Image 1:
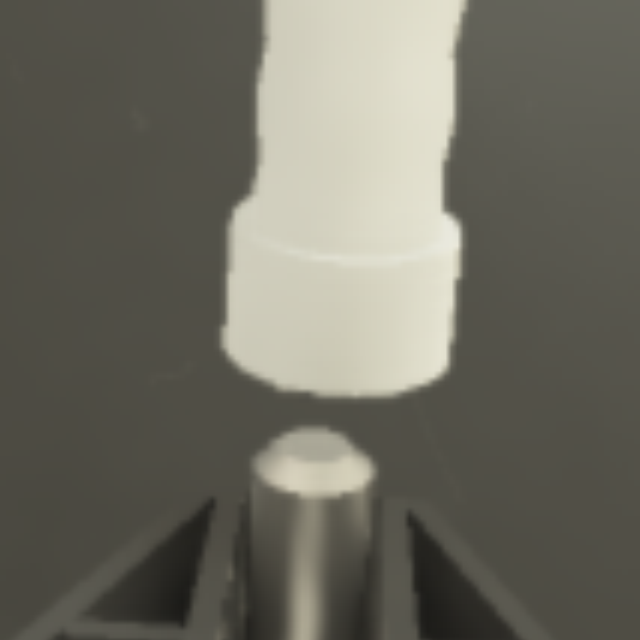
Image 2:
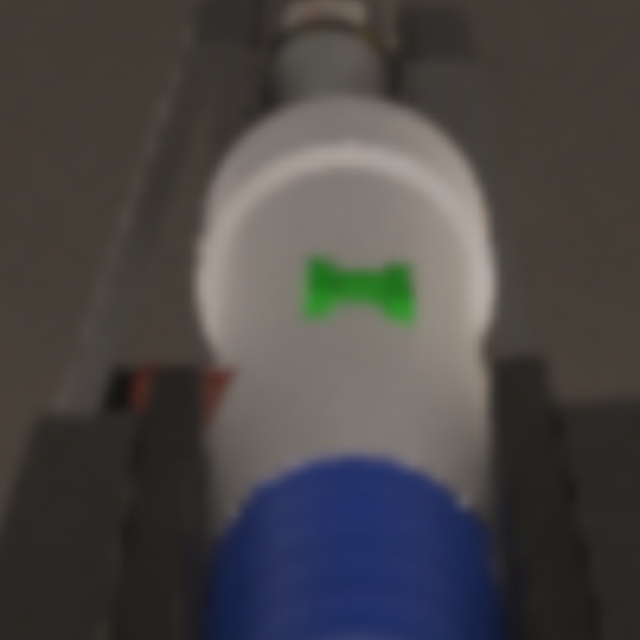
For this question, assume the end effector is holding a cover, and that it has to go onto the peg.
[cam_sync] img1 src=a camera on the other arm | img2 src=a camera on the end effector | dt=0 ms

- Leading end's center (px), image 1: [336, 351]
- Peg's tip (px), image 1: [315, 445]
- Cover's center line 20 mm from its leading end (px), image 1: [358, 69]
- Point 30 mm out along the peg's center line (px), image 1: [344, 21]
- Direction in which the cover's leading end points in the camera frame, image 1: [-0.07, 0.95, 0.29]
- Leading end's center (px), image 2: [344, 229]
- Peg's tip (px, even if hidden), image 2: [325, 207]
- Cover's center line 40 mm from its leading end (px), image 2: [352, 527]
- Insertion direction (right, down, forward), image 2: [-0.01, -0.22, 0.98]
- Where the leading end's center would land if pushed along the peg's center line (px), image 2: [344, 192]
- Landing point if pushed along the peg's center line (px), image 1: [330, 440]
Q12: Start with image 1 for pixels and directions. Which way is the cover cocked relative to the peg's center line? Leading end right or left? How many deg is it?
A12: 0°
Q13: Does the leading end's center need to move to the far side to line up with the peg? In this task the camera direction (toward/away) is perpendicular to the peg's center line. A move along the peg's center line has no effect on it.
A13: No
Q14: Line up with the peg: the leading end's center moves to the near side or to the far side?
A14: Near side
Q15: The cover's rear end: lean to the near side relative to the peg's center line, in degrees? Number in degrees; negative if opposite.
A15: 0
